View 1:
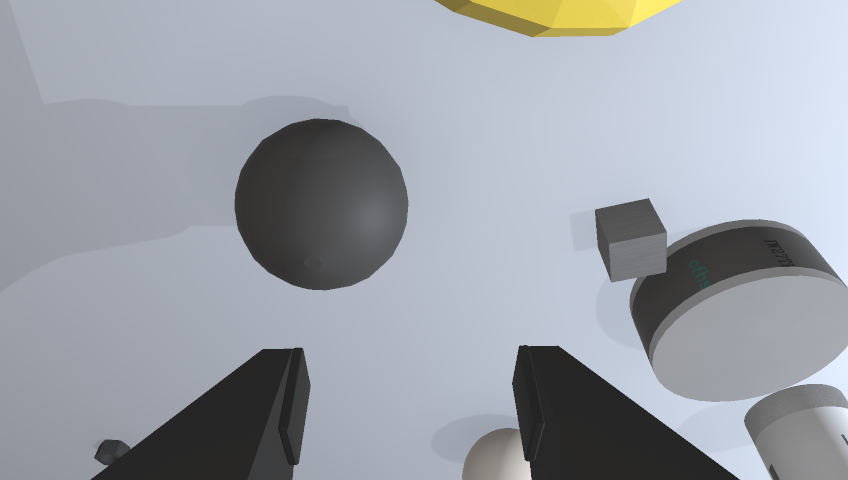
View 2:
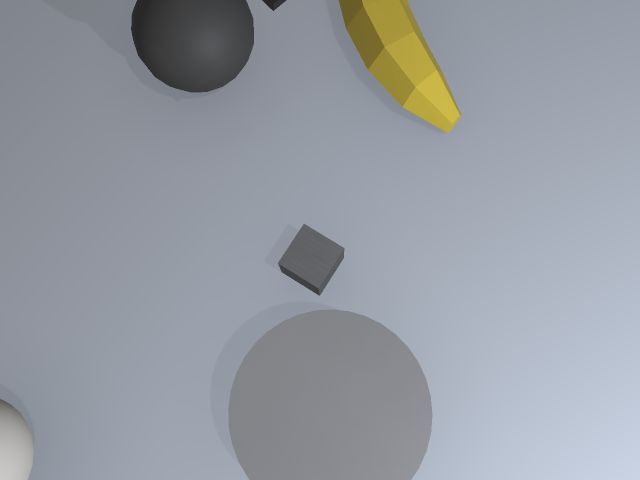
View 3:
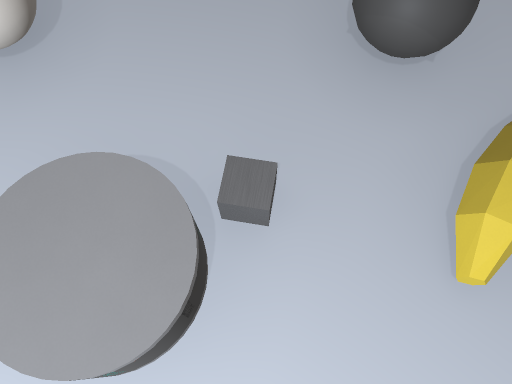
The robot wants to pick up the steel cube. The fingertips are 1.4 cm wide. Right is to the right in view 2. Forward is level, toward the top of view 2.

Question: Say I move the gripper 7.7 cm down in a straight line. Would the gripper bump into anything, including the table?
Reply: Yes
